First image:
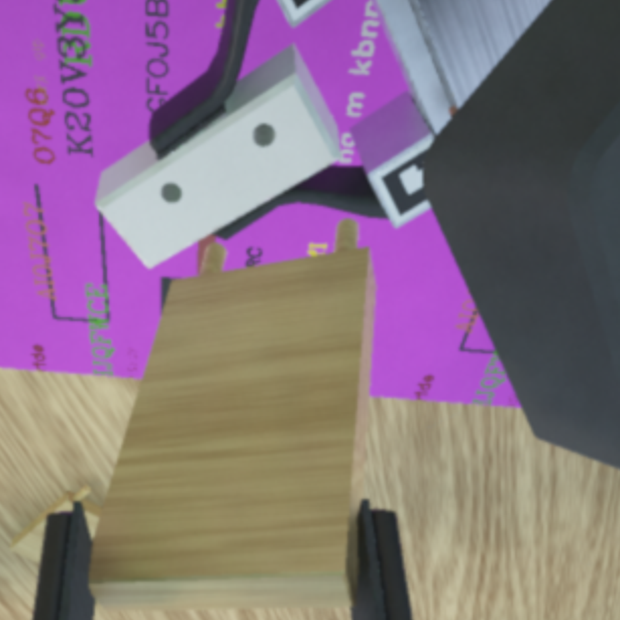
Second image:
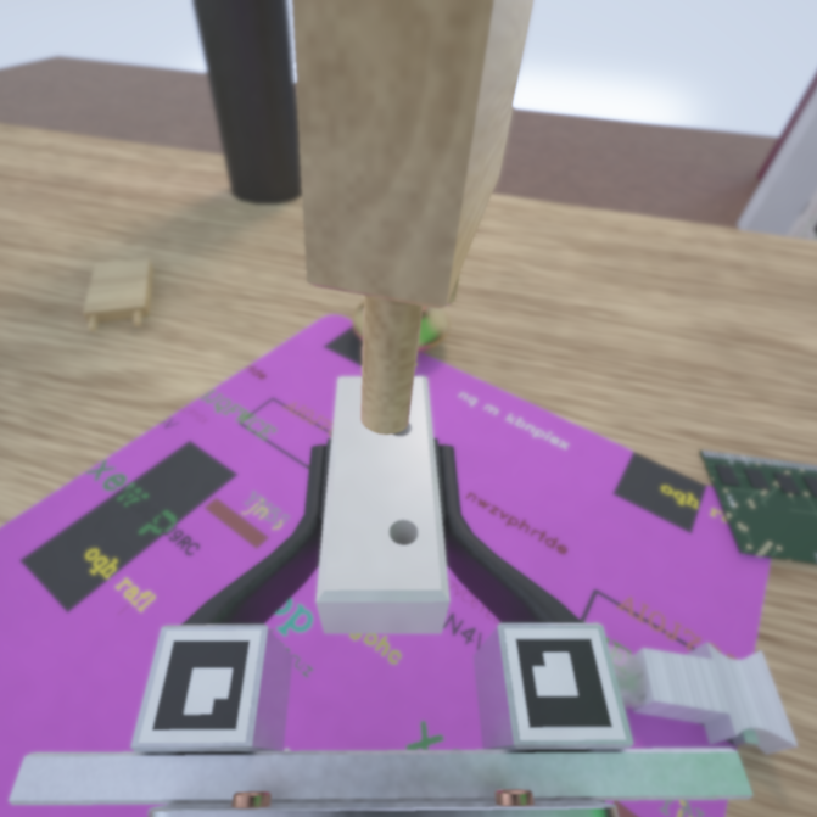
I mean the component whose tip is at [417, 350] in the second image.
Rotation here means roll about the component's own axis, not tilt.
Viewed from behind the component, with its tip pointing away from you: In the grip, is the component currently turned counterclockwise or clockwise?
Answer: Counterclockwise

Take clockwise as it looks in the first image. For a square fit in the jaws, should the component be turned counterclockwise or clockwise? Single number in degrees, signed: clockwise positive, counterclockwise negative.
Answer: +17
